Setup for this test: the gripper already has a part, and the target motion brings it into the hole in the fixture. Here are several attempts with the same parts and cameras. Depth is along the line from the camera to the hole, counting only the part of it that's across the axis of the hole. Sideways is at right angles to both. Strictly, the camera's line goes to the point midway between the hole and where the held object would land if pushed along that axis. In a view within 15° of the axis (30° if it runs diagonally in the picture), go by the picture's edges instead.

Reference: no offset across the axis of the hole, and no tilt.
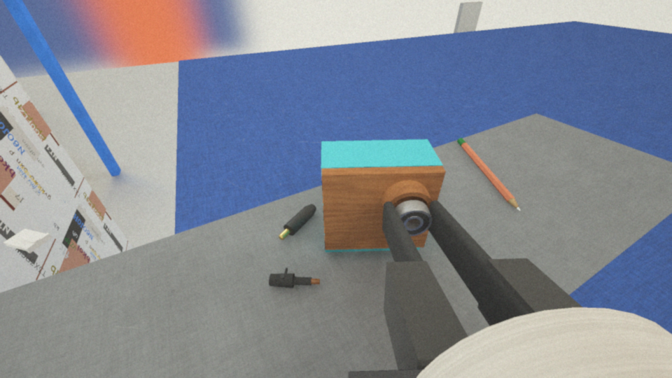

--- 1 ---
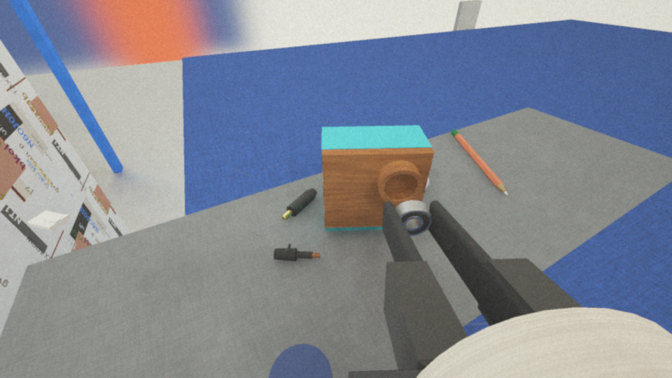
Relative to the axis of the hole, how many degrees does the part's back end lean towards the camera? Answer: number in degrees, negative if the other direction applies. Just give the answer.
0
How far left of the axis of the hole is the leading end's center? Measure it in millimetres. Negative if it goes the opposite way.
0
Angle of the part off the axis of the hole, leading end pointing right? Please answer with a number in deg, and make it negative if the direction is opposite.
0
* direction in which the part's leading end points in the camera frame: [-0.03, -0.62, 0.78]
